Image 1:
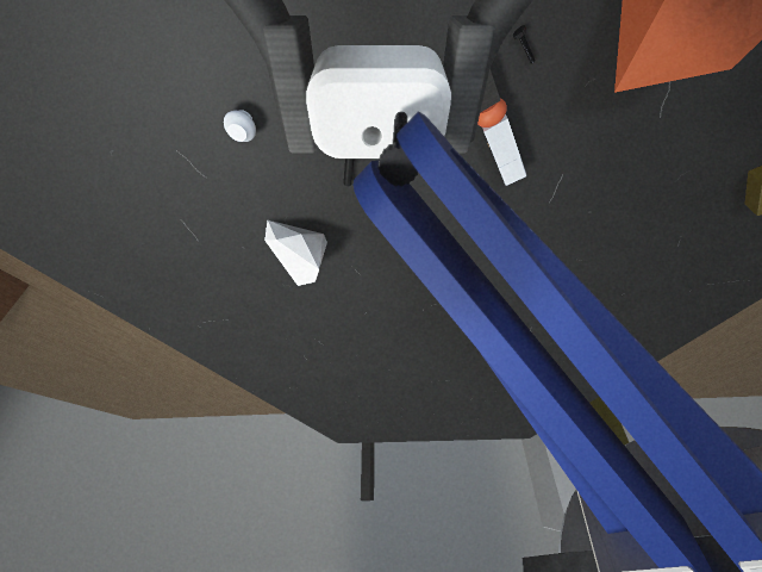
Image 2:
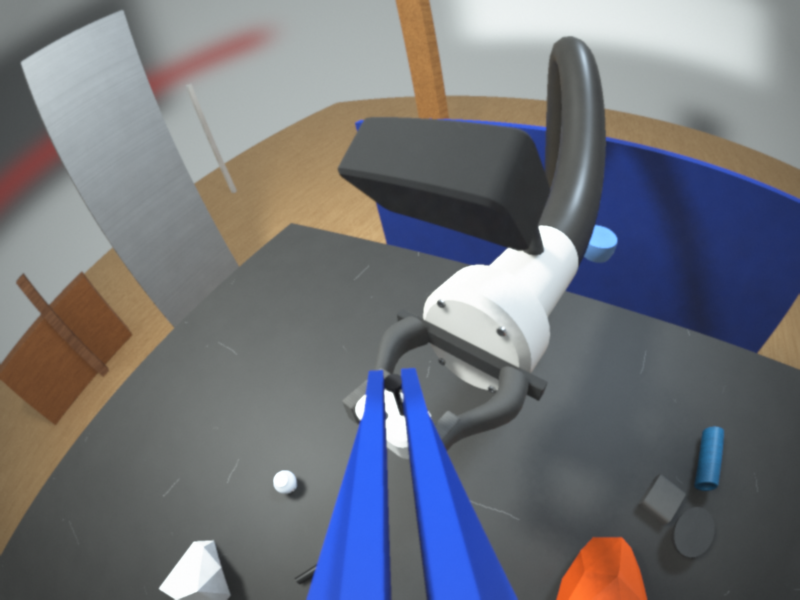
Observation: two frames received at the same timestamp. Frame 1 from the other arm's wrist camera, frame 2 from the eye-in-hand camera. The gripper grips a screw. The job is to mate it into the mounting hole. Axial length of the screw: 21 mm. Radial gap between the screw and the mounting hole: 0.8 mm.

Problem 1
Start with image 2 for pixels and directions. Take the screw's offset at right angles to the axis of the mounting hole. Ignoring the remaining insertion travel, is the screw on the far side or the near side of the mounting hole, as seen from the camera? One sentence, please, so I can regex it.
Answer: It is on the near side.
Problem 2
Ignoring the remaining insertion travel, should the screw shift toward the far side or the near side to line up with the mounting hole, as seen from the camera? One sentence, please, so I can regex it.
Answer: It should shift toward the far side.
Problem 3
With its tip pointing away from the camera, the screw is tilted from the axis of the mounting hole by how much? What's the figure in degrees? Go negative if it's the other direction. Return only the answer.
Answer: -5
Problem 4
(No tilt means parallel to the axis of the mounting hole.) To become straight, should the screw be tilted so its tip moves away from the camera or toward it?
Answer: It should be tilted so its tip moves away from the camera.
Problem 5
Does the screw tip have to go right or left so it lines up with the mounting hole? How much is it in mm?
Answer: left, 7.4 mm
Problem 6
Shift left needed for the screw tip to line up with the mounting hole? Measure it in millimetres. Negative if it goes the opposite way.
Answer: 7.4
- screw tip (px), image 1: [401, 118]
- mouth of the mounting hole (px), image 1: [372, 136]
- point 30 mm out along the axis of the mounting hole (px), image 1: [370, 223]
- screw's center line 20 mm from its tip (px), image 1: [398, 164]
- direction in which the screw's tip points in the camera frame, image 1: [0.07, -0.76, 0.65]
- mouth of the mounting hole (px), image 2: [383, 415]
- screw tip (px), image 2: [402, 413]
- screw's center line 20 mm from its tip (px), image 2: [393, 383]
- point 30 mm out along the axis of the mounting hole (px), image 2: [365, 375]
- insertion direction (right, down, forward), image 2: [0.17, 0.73, 0.66]
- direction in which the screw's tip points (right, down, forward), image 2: [0.17, 0.79, 0.59]
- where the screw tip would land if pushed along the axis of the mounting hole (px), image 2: [403, 415]
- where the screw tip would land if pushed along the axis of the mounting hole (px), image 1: [400, 114]
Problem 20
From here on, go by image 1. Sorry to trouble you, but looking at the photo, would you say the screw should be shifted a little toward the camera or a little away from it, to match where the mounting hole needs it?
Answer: away
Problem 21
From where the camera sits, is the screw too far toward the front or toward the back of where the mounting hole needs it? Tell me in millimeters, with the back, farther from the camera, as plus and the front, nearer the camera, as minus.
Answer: -4.7 mm
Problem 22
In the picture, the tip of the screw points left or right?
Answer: right
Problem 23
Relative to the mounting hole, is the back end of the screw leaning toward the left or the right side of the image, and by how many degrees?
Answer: Toward the left side, 4 degrees
